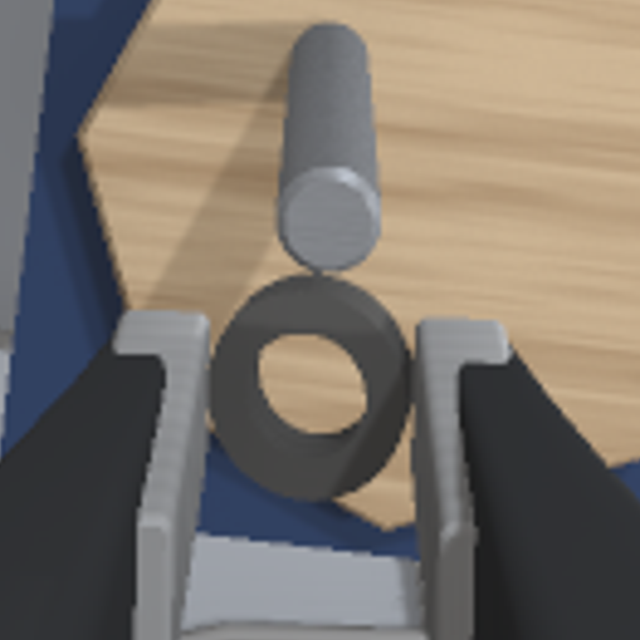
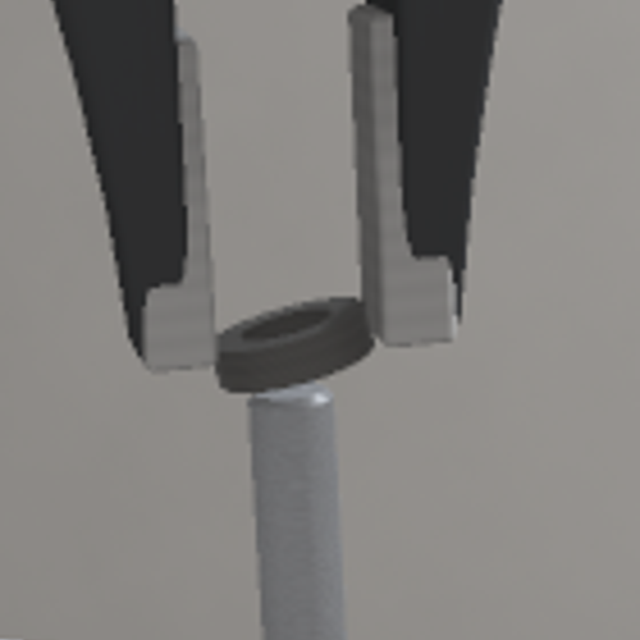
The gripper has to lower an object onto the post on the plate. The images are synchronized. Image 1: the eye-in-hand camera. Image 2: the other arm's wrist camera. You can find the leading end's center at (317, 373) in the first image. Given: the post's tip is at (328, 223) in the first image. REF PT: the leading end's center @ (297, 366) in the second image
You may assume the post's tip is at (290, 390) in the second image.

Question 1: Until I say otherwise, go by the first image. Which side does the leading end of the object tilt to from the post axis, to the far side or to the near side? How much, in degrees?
1° to the far side
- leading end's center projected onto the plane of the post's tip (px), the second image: (300, 414)
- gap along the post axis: 5 mm
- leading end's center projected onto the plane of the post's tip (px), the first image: (317, 347)
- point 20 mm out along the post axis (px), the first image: (328, 315)
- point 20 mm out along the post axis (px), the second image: (280, 209)
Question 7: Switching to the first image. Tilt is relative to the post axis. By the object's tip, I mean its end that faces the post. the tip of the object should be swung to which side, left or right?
left
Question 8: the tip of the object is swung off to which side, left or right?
right
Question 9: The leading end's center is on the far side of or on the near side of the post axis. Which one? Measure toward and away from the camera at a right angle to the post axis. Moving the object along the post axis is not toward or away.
far side
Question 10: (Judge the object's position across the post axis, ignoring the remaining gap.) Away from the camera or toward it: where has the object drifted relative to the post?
Away from it
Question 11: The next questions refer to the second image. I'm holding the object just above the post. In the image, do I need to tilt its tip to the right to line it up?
No
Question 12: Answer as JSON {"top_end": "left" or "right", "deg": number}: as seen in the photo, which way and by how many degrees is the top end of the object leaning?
{"top_end": "left", "deg": 11}
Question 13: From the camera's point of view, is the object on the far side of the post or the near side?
The near side
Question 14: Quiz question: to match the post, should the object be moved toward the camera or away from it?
Away from it
